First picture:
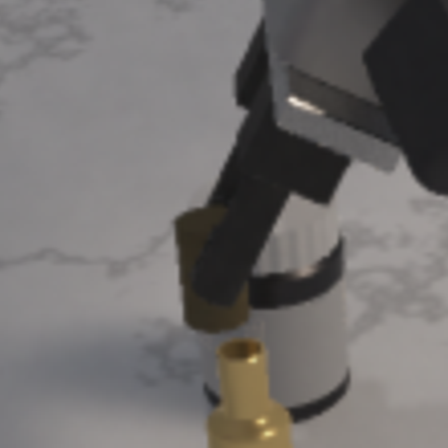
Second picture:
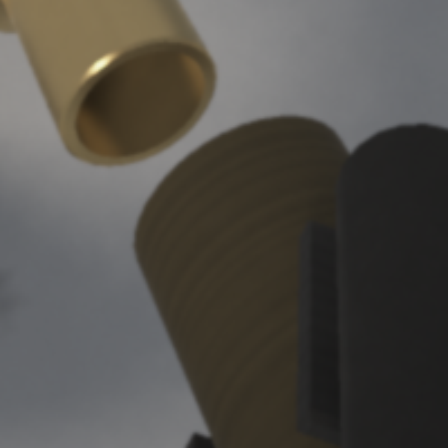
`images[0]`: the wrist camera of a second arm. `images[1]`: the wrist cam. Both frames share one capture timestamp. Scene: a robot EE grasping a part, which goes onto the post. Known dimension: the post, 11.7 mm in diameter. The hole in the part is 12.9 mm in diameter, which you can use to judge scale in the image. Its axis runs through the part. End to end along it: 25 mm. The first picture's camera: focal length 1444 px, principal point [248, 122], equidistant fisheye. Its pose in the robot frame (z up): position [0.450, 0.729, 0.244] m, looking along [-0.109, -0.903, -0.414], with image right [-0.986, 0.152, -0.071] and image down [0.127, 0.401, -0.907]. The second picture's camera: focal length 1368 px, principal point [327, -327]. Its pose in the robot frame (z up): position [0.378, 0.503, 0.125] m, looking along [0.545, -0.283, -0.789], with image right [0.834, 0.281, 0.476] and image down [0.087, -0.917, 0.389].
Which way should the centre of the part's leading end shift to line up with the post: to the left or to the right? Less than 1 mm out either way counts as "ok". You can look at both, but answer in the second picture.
Left
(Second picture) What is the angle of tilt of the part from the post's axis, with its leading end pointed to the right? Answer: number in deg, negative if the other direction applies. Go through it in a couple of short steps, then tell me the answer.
Leading end at [241, 200]
10 mm back along its center line: [305, 323]
If it were straight, that would be at [306, 322]
The difference has a component of 2.2 px to the left
At about 16.57 px/mm, that's 2.2 / 16.57 = 0.1 mm
Its tail end leans asin(0.1 / 10) = 1° that way, so its leading end points to the right
=> 1
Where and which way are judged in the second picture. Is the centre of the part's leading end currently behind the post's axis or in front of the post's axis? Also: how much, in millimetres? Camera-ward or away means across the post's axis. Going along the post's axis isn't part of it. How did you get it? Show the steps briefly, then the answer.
The second picture: leading end at [241, 200], post at [141, 105]
The first picture: leading end at [217, 318], post at [240, 349]
Let g be the gap along the axis, d the offset away from the second picture's camera, and s the offset to the right in the second picture
s ≈ 3.0 mm
In the second picture it looks 8.8 mm out along the axis: 0.77 g + 0.64 d - 0.01 s = 8.8
In the first picture it looks -4.8 mm across the axis (right is positive): -0.66 d - 0.75 s = -4.8
Solving: g = 8.3 mm, d = 3.9 mm
=> 3.9 mm behind
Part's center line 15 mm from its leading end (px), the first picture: [211, 260]
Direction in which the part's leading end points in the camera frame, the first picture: [0.08, 0.94, 0.33]
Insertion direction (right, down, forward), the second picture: [-0.45, -0.46, 0.76]
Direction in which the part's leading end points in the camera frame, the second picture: [-0.44, -0.47, 0.76]
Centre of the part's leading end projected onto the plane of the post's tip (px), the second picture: [195, 113]
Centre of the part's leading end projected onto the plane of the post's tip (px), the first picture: [220, 349]
